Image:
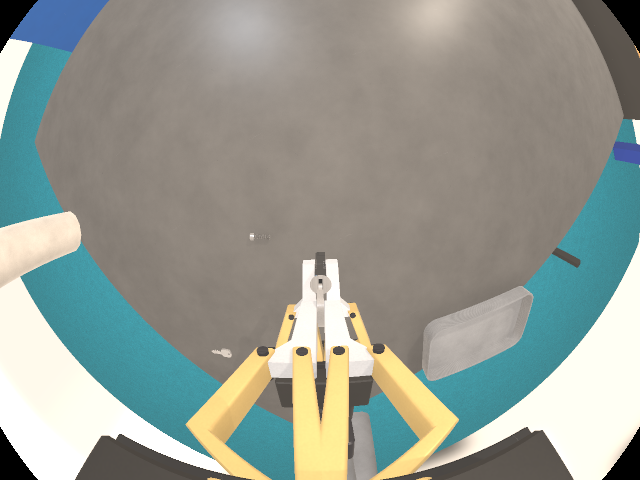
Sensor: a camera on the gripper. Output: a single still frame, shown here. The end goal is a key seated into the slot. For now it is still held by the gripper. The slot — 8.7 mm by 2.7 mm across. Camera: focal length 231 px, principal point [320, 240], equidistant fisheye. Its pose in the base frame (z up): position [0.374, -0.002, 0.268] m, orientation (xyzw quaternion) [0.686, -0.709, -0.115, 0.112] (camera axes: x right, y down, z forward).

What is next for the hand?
It's lined up and straight, so push it straight in.
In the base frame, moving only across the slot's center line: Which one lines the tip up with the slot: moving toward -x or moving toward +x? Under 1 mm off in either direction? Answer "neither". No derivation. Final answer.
neither
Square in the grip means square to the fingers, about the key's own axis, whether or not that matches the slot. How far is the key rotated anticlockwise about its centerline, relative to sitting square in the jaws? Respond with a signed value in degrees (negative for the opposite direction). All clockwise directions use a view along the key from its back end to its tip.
0
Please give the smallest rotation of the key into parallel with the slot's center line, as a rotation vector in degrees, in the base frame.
[0, 0, 0]
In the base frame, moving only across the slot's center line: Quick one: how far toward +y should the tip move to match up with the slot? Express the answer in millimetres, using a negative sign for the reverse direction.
0.0
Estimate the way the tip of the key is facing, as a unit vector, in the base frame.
[-0.05, 0.00, -1.00]
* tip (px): [320, 285]
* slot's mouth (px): [320, 284]
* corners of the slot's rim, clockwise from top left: [318, 278], [322, 278], [322, 290], [318, 290]
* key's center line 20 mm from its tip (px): [320, 300]
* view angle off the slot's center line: 26°
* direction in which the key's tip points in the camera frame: [0.00, -0.26, 0.96]
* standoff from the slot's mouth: 0.6 mm
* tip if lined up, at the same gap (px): [320, 285]
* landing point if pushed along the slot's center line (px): [320, 284]
